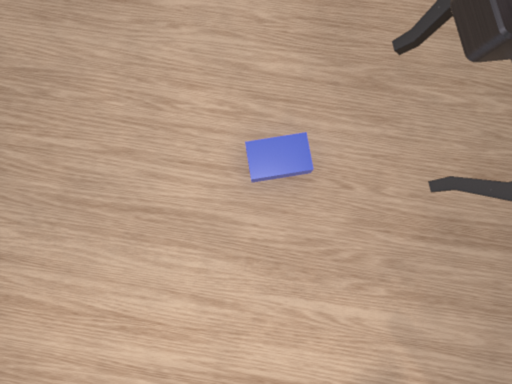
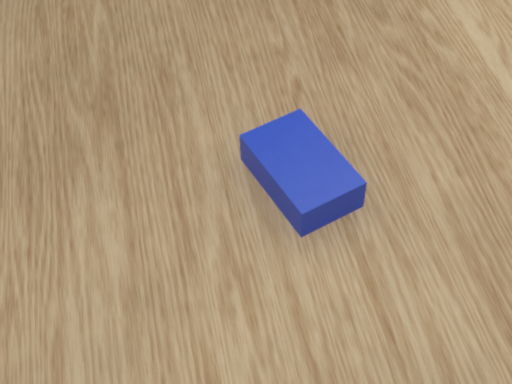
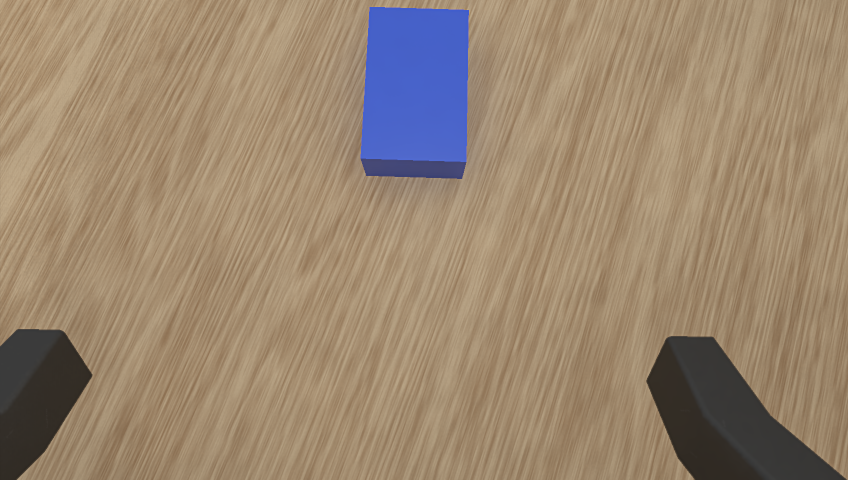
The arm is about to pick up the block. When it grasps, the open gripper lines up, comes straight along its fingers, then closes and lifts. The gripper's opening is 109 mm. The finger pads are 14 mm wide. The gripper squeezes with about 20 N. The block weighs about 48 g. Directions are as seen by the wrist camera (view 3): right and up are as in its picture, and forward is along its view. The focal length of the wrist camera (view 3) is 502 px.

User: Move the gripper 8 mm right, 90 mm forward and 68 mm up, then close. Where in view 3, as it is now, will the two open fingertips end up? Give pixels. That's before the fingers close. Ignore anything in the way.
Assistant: [267, 114] and [563, 118]

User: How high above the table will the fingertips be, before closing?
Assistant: 29 mm

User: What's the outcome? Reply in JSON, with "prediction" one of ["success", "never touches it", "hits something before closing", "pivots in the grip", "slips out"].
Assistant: {"prediction": "never touches it"}
